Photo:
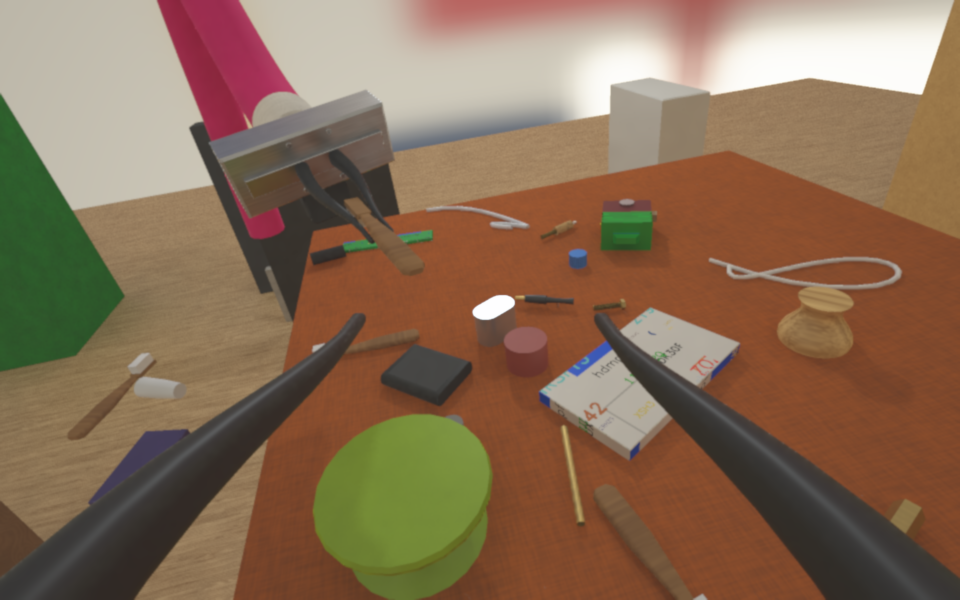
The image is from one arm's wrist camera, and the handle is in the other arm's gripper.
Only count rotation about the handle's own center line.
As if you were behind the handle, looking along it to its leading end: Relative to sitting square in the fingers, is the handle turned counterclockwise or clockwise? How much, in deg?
counterclockwise, 13°

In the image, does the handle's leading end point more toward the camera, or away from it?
toward

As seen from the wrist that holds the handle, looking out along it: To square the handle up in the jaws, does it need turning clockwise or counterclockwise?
clockwise

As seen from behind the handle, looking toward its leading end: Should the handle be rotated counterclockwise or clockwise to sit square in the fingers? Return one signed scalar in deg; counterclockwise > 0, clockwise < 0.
-13
